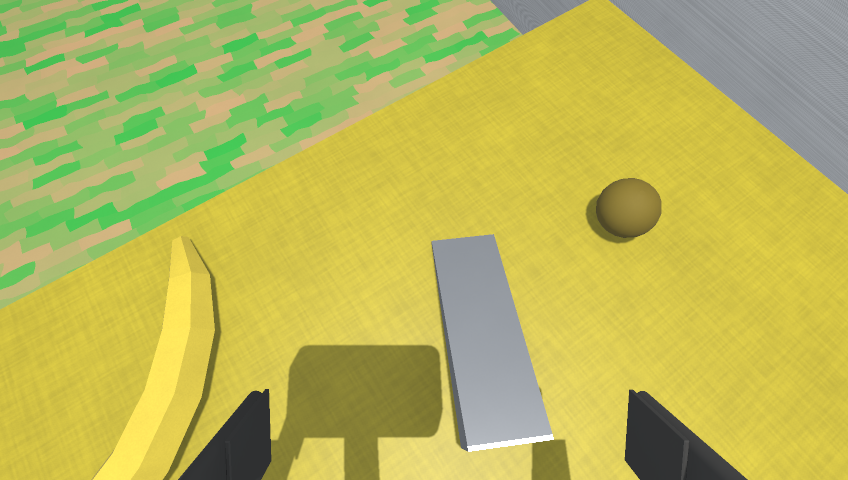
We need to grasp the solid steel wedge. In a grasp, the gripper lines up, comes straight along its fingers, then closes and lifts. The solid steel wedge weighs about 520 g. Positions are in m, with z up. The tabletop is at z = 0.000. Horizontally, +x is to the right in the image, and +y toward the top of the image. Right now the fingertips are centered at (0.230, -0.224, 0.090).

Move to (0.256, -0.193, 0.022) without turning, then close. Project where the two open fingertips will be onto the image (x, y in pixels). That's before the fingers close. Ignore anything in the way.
(382, 355) and (604, 355)

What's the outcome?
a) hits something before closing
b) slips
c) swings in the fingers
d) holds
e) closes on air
d
